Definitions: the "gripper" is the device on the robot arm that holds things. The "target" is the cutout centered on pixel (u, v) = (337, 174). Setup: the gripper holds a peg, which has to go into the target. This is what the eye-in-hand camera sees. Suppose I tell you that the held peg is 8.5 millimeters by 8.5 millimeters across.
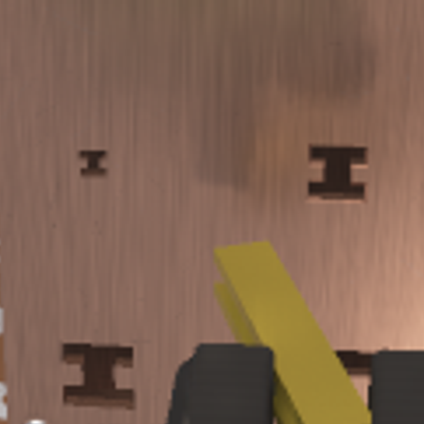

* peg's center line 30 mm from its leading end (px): (301, 380)
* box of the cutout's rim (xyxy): [308, 146, 366, 201]
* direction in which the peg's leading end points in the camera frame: [-0.21, -0.44, 0.87]
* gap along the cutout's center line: 17 mm
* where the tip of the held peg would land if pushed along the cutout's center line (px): (247, 225)

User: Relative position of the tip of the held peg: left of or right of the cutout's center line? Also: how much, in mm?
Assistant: left, 14 mm

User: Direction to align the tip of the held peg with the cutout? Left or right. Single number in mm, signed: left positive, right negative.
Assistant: -14

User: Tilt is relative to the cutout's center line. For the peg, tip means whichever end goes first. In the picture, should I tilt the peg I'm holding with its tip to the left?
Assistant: No

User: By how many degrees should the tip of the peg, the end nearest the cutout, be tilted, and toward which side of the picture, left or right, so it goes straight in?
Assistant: 19° to the right

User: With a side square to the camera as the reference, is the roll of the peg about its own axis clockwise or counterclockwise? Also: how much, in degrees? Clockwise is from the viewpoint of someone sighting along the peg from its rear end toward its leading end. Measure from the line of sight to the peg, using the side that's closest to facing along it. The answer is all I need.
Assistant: clockwise, 24°

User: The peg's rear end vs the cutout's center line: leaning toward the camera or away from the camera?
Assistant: away

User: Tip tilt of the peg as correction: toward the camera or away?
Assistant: As correction, the tip should be tilted 5° away from the camera.

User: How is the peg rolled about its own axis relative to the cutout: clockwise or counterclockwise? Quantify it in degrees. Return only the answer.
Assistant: counterclockwise, 2°

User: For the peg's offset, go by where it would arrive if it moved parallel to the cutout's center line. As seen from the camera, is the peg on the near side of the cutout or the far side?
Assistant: far

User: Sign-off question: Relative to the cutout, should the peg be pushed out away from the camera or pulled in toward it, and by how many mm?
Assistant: In toward the camera, 10 mm
